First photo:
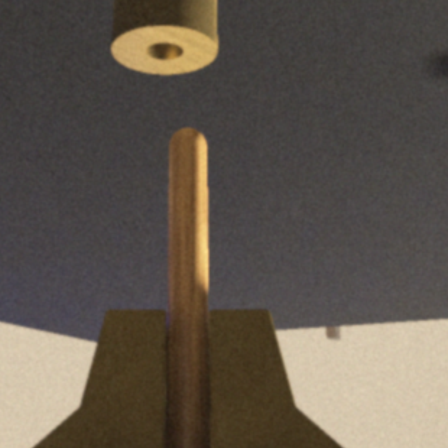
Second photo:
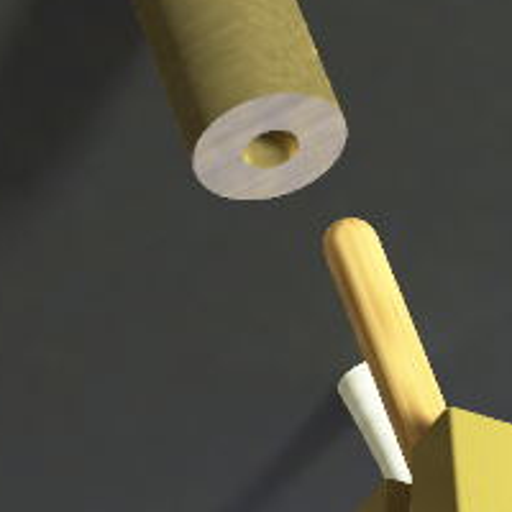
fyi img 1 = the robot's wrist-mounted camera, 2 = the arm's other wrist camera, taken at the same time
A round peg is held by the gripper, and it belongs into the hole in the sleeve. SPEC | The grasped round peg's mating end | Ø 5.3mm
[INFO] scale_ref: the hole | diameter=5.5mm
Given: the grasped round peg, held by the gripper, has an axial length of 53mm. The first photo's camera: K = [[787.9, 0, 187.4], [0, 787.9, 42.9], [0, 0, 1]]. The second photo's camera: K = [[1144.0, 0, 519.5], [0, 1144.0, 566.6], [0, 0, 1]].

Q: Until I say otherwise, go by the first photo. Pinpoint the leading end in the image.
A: (187,129)
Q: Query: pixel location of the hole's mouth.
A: (164,51)
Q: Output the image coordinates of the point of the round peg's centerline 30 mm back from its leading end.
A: (187,355)
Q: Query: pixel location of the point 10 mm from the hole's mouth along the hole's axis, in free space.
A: (163,115)
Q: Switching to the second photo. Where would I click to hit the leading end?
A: (342,223)
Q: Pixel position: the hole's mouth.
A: (271,149)
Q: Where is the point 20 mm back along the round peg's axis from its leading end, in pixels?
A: (415,408)
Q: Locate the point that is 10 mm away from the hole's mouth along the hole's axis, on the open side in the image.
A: (304,235)
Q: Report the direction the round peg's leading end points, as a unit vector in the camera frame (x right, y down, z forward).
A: [-0.37, -0.90, 0.23]
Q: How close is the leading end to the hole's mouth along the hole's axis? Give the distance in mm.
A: 11.3 mm
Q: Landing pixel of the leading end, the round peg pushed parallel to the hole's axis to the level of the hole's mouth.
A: (303,126)
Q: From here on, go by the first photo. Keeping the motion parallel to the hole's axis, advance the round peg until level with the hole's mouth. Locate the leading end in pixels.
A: (187,58)
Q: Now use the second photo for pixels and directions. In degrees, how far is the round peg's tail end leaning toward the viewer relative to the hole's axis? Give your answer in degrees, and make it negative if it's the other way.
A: 0
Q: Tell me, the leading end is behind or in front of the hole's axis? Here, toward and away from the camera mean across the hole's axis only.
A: In front
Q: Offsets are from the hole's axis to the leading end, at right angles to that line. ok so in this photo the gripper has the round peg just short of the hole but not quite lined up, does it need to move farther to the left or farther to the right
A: farther to the left
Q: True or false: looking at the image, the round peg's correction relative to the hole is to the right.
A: False
